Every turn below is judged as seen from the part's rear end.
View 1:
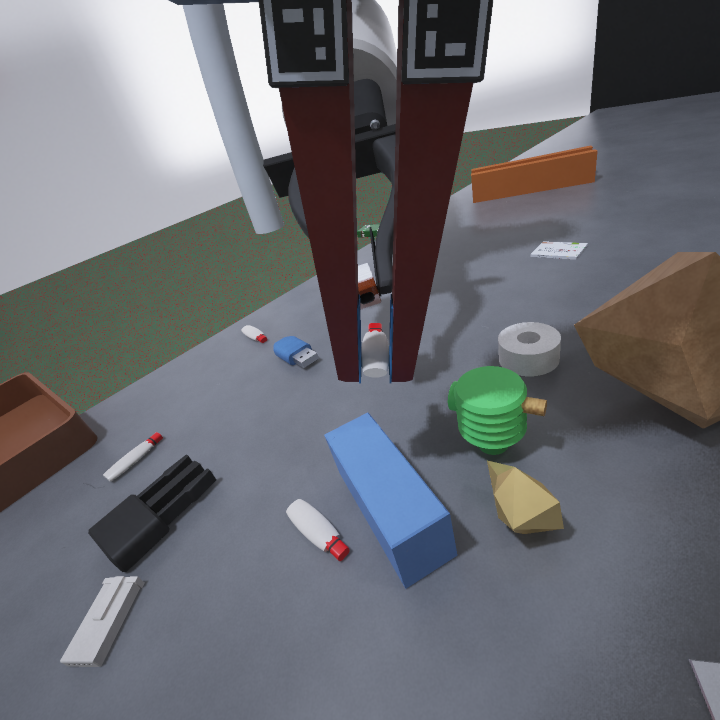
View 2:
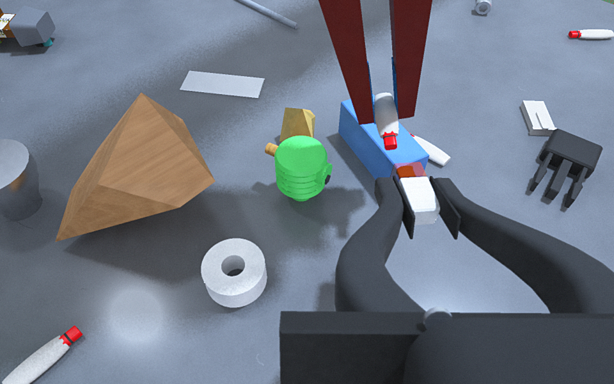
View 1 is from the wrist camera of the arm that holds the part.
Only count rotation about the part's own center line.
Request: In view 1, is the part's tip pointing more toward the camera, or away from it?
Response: Away
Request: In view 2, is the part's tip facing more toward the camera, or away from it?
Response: Toward
